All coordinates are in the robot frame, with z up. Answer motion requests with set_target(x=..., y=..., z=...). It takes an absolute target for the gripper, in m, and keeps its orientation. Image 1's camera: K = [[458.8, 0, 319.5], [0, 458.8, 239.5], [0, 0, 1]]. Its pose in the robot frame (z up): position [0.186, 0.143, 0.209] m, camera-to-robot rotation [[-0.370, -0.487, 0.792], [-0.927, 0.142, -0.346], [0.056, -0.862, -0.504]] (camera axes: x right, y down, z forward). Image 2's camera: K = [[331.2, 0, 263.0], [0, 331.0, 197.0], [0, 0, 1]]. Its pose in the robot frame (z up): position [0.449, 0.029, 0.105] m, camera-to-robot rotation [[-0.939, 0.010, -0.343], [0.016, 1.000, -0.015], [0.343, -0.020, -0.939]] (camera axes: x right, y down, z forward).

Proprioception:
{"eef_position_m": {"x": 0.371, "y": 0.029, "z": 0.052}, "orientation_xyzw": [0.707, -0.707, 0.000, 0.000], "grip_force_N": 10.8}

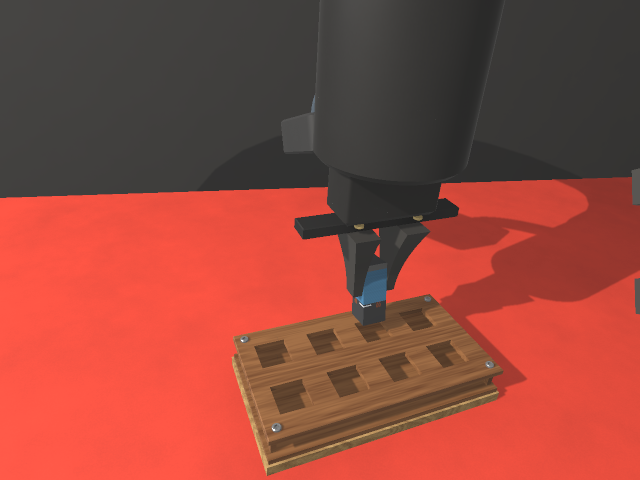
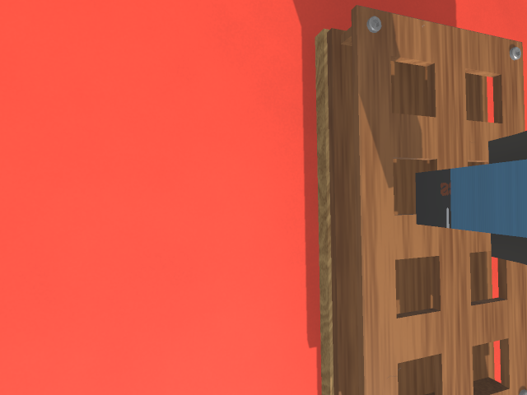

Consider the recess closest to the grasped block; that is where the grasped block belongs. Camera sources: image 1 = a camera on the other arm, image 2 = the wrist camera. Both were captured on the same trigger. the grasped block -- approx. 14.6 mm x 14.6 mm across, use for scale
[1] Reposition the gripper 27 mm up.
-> set_target(x=0.371, y=0.029, z=0.079)
